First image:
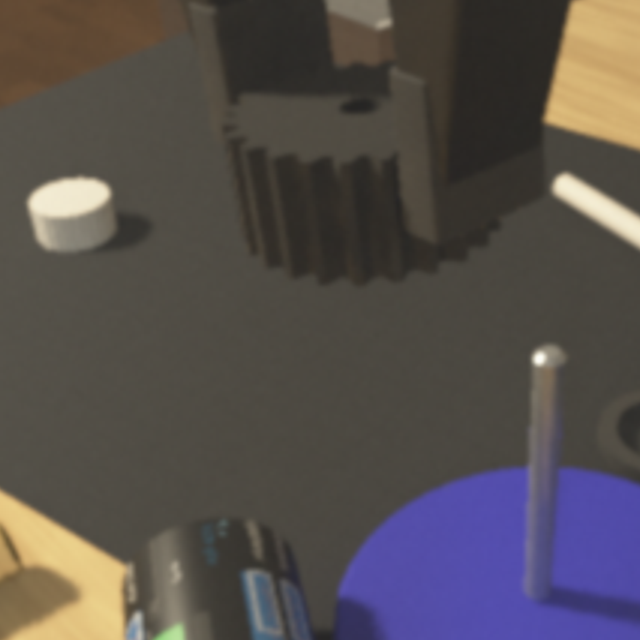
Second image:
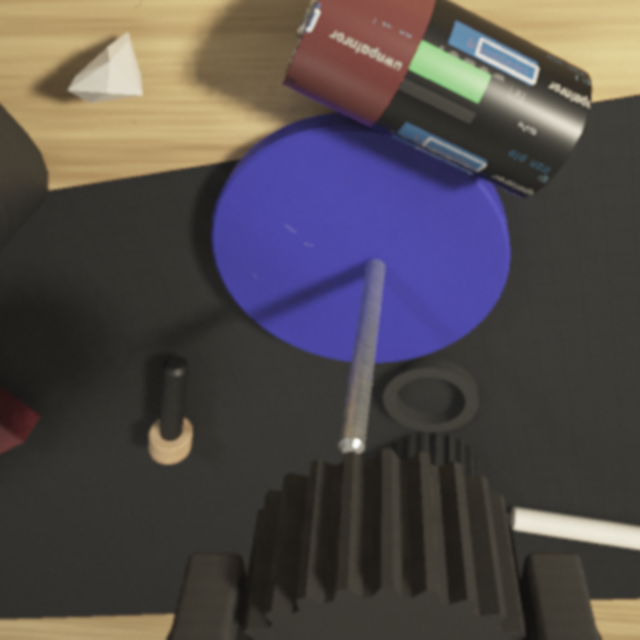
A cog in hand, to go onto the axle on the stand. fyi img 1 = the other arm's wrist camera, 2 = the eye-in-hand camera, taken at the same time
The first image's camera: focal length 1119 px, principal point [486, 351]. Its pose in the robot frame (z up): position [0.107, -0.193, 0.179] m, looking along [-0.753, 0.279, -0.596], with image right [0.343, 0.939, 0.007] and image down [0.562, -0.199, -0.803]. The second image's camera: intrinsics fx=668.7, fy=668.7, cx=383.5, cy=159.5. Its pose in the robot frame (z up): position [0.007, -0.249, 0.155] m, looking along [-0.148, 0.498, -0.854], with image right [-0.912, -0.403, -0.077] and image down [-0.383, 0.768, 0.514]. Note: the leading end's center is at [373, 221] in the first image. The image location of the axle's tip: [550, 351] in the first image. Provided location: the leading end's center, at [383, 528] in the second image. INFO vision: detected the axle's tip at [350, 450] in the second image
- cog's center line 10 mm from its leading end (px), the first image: [366, 155]
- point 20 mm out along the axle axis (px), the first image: [555, 248]
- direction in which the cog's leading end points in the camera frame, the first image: [0.05, 0.83, 0.55]
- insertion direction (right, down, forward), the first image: [-0.01, 0.80, 0.60]
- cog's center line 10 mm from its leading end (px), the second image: [383, 604]
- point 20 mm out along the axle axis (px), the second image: [337, 548]
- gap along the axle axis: 32.0 mm
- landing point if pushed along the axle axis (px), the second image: [396, 358]
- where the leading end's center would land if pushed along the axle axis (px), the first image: [384, 398]
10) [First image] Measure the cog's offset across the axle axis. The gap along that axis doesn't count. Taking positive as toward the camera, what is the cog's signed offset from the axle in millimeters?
+12.4 mm
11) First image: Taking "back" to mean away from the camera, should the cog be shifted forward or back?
back
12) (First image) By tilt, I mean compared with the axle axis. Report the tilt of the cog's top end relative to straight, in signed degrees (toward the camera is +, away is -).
-3°
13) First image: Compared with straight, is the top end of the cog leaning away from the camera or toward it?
Away
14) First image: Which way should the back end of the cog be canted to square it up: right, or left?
It should be canted right.
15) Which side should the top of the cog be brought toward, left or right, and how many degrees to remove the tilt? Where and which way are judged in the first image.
Right, 3°
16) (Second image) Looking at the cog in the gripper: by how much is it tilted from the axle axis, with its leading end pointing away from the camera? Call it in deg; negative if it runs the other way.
0
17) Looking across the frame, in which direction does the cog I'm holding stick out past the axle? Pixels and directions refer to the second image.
To the right.
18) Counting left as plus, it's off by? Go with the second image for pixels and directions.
-7.0 mm
